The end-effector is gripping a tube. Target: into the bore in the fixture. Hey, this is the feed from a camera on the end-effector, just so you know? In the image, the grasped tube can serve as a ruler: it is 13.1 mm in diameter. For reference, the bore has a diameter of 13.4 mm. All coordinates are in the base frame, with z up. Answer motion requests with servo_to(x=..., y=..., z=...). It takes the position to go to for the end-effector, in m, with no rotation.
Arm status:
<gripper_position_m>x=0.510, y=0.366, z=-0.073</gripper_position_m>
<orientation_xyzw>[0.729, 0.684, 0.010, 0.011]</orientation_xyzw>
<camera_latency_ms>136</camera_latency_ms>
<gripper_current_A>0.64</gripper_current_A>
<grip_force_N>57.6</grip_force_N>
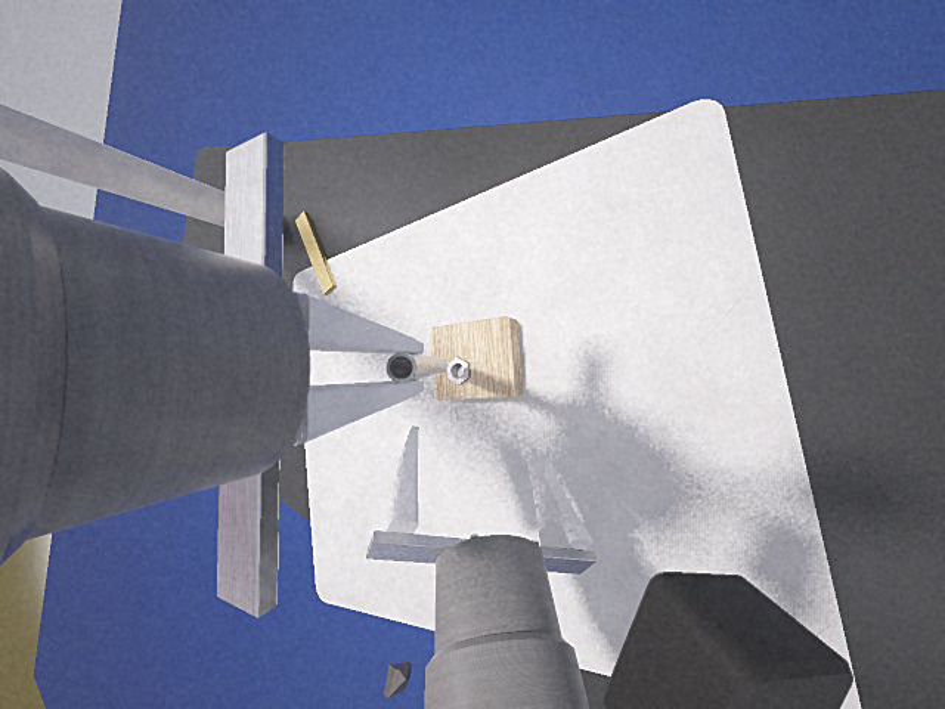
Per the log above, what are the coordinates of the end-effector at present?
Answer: x=0.510, y=0.366, z=-0.073
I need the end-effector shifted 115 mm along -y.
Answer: servo_to(x=0.510, y=0.251, z=-0.073)
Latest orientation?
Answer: [0.729, 0.684, 0.010, 0.011]
